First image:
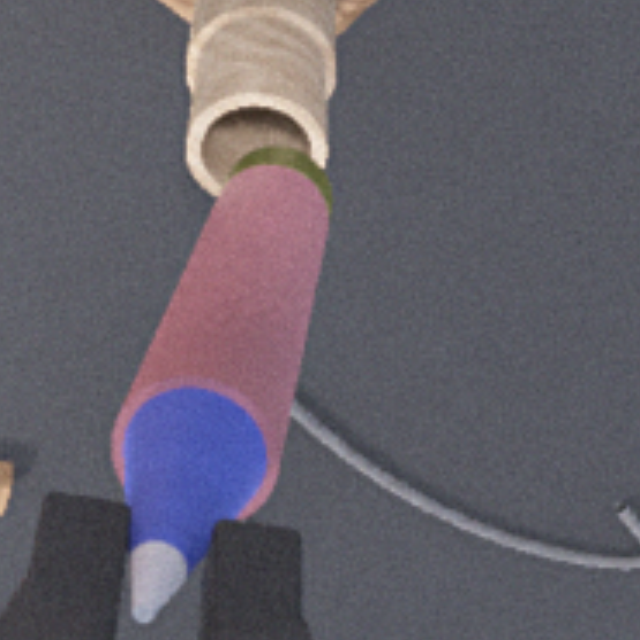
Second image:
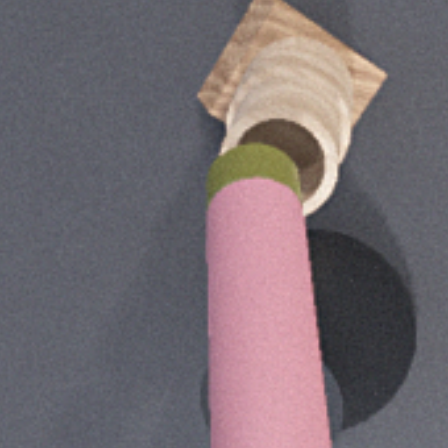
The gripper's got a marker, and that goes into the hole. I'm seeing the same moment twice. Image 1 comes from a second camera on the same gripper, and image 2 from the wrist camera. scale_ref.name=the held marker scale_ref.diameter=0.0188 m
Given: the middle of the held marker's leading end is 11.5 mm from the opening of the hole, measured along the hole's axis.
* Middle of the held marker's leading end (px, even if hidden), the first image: (278, 196)
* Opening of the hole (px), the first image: (256, 151)
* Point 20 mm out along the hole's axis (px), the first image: (252, 220)
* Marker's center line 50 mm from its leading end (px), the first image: (242, 306)
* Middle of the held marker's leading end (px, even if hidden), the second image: (252, 179)
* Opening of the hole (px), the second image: (278, 164)
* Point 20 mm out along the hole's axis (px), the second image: (270, 196)
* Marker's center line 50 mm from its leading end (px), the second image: (264, 354)
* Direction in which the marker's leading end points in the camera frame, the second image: [-0.06, -0.70, 0.71]
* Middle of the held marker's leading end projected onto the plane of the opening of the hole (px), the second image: (258, 162)
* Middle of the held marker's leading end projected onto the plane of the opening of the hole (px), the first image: (279, 157)
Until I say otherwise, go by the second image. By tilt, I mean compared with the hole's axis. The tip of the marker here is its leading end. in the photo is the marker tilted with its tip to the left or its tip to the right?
left
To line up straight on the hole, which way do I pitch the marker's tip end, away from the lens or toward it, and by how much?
Away from the lens, 15.3°
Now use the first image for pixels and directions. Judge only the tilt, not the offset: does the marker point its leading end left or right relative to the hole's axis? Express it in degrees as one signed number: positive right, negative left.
5.4
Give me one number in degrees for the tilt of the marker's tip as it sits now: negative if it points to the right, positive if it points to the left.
-5.4°
